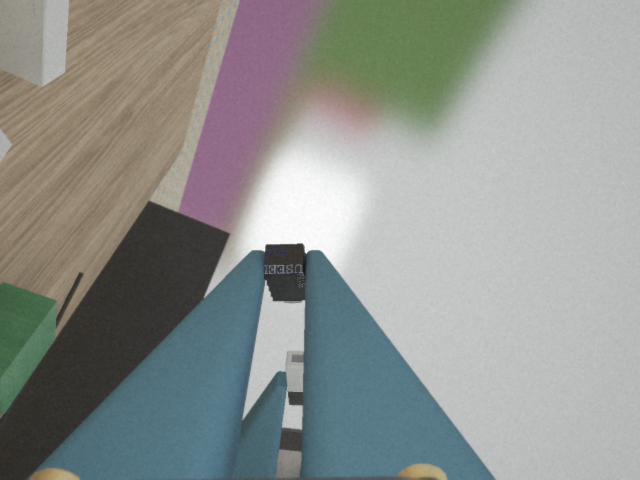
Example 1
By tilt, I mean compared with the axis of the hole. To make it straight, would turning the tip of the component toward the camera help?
Yes
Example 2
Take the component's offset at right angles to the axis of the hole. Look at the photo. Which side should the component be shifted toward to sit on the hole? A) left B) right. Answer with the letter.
B
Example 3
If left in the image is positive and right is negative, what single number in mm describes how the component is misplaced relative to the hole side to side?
+0.7 mm
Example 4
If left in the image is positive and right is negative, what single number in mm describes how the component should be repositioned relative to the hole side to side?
-0.7 mm
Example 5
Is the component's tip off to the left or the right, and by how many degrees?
The right, 2.9°
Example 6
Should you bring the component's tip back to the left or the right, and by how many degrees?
The left, 2.9°
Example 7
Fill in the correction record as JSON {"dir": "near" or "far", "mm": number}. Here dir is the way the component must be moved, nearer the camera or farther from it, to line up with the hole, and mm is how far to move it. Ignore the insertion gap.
{"dir": "near", "mm": 3.1}
